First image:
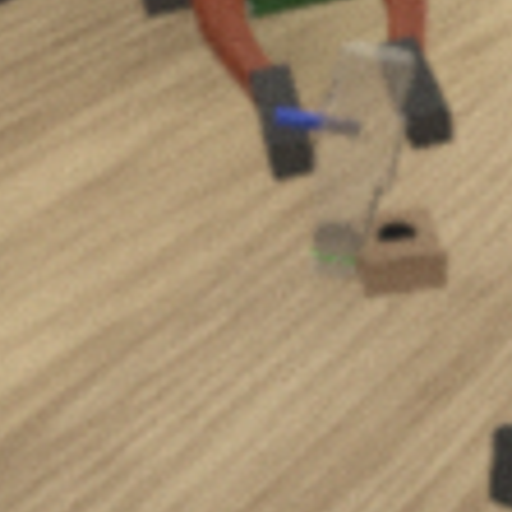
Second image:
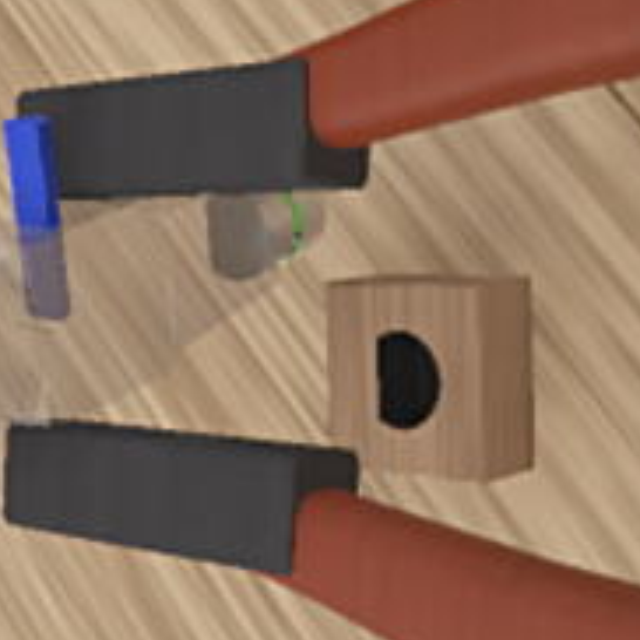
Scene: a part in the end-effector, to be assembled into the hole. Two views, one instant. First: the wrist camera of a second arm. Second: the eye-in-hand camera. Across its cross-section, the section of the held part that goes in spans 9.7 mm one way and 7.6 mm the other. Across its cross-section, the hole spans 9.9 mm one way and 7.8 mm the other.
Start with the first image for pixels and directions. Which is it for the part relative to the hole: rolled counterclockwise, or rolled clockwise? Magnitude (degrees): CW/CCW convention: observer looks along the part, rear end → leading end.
9° clockwise

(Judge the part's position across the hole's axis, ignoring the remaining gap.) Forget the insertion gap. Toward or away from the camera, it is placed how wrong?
Too much toward the camera

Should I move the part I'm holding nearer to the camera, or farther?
I should move it farther.

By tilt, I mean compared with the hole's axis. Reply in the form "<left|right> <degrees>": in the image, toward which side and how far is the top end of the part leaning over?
right 13

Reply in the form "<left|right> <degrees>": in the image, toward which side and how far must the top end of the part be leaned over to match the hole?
left 13

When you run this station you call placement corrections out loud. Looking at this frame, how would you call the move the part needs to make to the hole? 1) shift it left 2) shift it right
2

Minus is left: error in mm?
-15.2 mm

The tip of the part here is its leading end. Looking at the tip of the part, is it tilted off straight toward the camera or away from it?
Toward
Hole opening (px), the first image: [396, 233]
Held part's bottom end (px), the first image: [330, 271]
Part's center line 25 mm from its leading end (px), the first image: [351, 172]
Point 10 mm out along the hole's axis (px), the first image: [395, 197]
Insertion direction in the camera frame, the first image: [0.03, 0.83, 0.56]
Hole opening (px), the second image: [400, 380]
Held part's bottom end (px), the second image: [289, 205]
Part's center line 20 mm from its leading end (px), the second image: [162, 264]
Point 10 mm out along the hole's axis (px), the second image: [337, 392]
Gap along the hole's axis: 1.2 mm
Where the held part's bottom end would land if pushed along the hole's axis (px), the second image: [297, 205]
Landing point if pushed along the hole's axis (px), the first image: [330, 275]
